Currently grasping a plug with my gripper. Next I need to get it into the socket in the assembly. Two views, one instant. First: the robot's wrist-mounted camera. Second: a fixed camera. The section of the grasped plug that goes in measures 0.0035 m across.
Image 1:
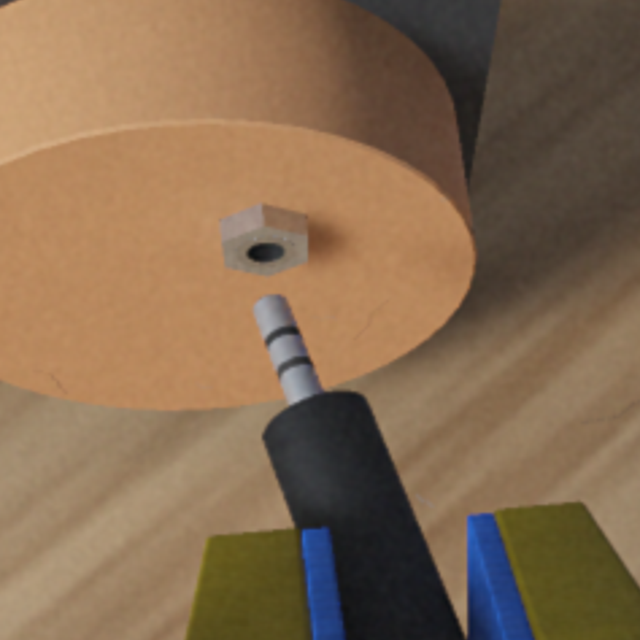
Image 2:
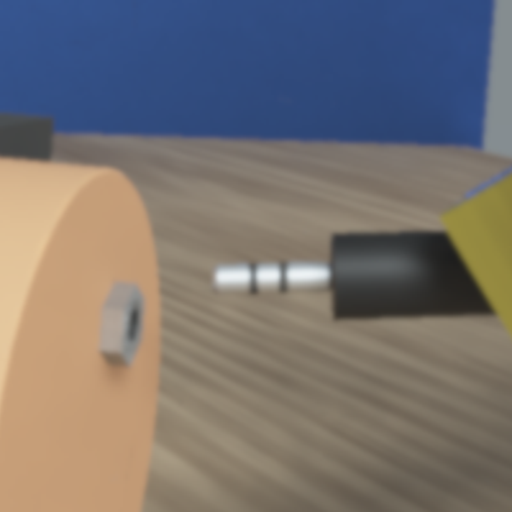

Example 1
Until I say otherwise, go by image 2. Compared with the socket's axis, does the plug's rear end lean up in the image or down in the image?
Up
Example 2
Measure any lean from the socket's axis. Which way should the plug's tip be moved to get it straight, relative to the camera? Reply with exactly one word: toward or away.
away
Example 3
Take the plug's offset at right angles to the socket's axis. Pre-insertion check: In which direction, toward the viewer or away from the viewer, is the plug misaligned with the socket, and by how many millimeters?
Toward the viewer, 1.3 mm
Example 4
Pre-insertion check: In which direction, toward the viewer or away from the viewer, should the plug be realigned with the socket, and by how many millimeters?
Away from the viewer, 1.3 mm
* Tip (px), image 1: [268, 301]
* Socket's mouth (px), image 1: [265, 252]
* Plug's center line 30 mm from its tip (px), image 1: [375, 575]
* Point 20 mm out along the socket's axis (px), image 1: [282, 430]
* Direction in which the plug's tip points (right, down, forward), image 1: [-0.35, -0.85, 0.39]
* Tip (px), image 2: [213, 279]
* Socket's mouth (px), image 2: [133, 325]
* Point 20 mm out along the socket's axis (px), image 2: [299, 342]
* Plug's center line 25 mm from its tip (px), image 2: [425, 274]
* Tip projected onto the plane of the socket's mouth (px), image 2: [136, 272]
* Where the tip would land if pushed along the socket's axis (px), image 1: [261, 218]
